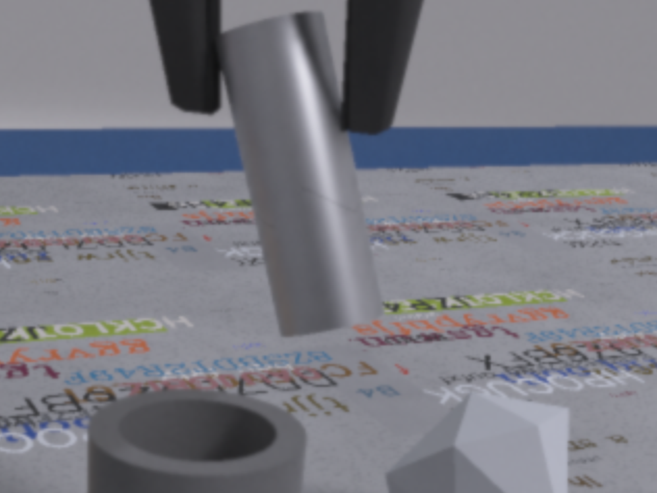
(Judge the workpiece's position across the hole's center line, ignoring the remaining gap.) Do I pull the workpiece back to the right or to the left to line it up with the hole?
left
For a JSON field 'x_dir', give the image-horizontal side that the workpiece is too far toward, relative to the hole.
right
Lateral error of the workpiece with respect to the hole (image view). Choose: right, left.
Right
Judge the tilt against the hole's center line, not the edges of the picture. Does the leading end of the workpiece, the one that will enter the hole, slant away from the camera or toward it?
toward
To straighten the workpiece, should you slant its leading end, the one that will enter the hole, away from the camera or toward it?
away
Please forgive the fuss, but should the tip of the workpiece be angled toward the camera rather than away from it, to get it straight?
No
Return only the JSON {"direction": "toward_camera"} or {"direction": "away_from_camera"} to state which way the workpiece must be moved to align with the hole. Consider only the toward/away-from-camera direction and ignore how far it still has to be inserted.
{"direction": "toward_camera"}
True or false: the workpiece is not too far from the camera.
False
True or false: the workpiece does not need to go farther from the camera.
True
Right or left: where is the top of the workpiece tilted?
left
